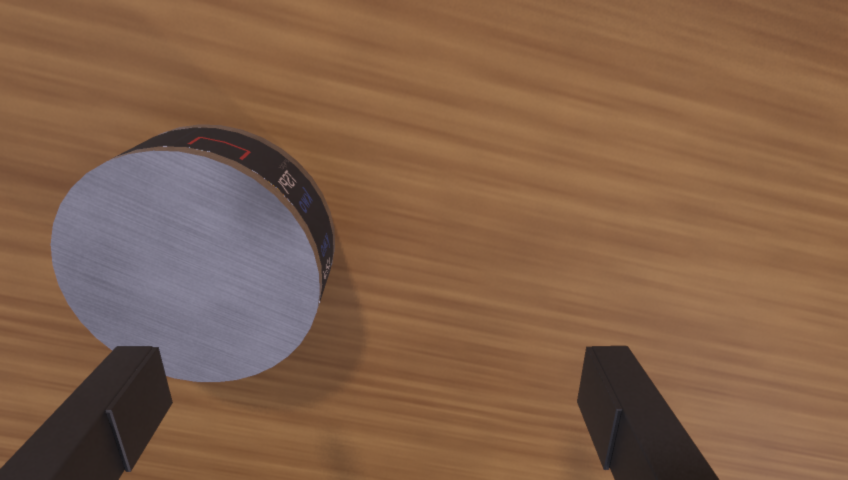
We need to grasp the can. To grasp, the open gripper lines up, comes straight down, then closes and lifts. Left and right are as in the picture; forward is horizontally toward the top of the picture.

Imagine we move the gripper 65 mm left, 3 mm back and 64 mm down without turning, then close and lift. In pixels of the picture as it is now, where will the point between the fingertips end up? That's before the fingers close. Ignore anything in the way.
(200, 262)

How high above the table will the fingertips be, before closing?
22 mm

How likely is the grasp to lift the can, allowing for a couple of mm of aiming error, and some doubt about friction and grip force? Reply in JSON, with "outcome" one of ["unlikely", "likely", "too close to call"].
{"outcome": "likely"}
